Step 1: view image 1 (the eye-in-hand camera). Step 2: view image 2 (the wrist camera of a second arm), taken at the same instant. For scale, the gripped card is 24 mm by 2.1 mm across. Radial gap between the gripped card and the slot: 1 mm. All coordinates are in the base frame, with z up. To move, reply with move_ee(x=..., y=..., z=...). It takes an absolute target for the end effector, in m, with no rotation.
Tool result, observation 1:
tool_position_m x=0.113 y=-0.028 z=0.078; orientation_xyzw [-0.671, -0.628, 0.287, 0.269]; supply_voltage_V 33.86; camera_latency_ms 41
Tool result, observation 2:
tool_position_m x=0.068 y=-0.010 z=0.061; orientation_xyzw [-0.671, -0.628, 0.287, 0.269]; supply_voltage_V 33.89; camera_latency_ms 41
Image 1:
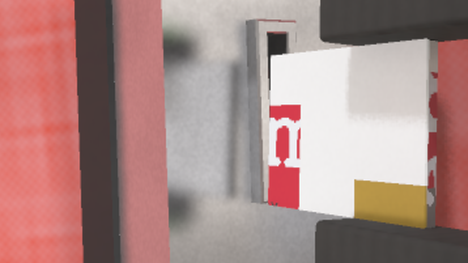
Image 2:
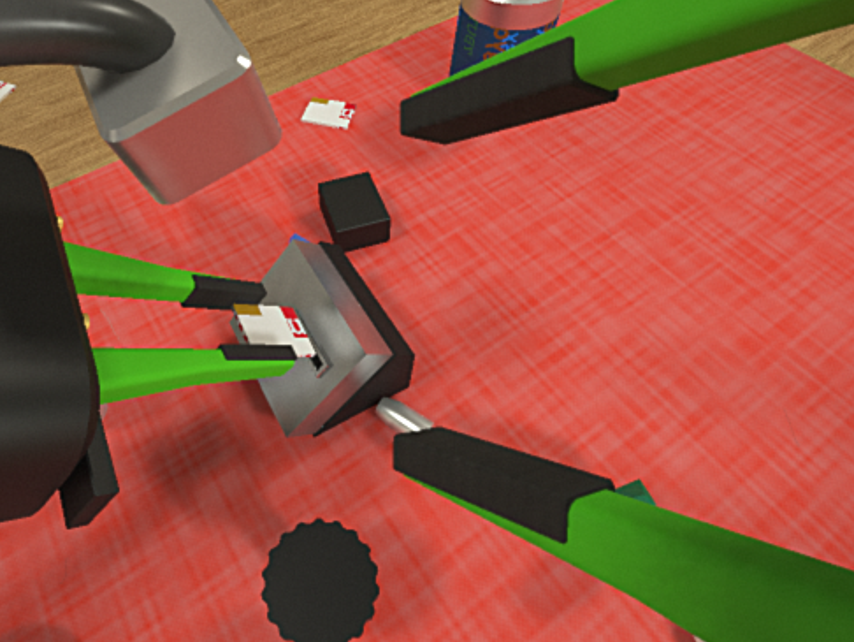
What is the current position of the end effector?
x=0.068 y=-0.010 z=0.061

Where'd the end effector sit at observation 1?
x=0.113 y=-0.028 z=0.078
